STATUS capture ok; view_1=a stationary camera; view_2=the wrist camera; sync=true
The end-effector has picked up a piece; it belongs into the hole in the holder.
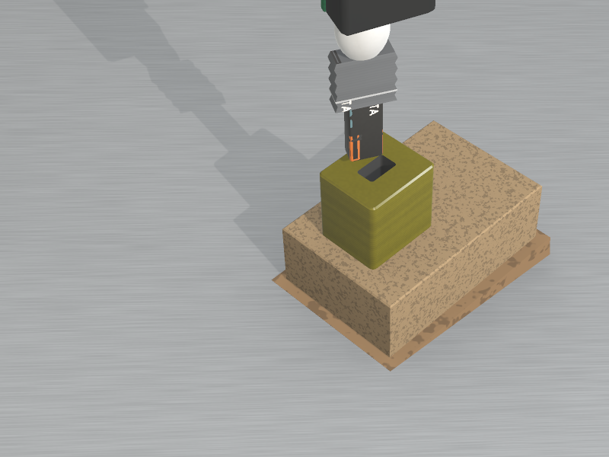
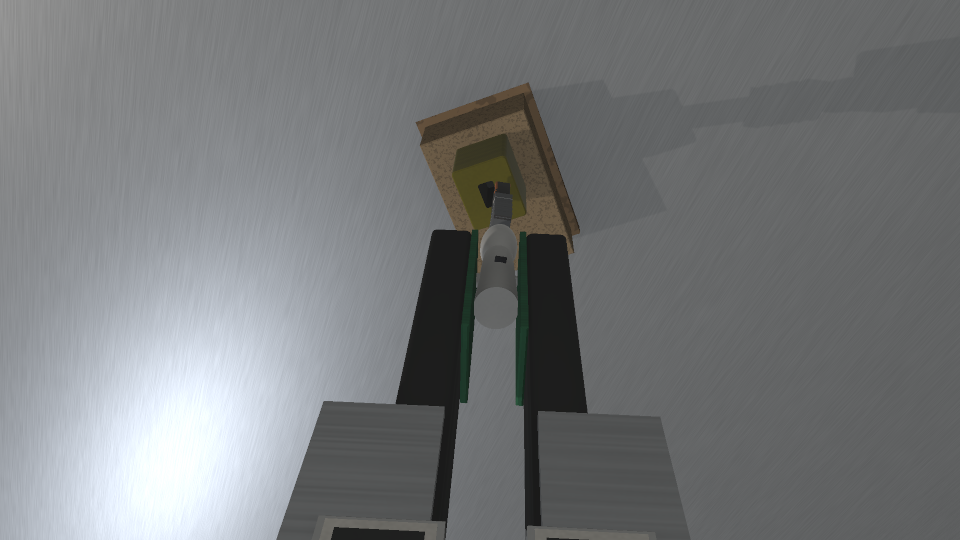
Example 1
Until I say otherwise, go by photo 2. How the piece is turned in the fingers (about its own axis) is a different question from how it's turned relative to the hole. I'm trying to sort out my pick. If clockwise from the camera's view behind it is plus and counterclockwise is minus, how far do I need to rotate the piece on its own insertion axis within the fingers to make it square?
-7°
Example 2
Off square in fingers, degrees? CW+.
+7°
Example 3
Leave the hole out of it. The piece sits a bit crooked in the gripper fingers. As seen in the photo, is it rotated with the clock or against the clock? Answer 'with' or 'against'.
with
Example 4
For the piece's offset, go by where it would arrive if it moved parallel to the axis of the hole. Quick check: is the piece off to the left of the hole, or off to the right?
It's off to the right.
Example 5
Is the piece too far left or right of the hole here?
right
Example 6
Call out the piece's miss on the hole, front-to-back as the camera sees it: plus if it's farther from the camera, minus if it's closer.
-1.7 mm
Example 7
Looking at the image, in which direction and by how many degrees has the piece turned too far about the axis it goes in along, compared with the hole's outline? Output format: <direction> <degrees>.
clockwise 29
